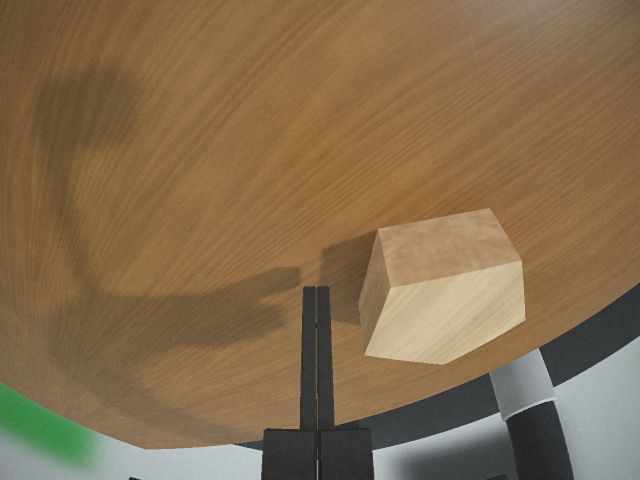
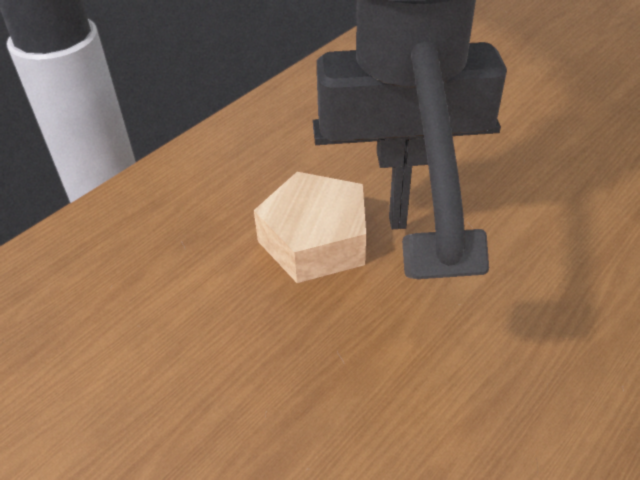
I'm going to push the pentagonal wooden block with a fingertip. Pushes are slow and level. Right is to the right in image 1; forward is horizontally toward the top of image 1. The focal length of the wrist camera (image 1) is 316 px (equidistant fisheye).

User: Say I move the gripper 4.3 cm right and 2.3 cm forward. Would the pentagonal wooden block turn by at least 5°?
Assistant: Yes

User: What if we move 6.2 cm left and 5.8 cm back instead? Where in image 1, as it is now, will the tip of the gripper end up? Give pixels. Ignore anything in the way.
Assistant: [214, 351]

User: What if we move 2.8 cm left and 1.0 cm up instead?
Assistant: [250, 313]
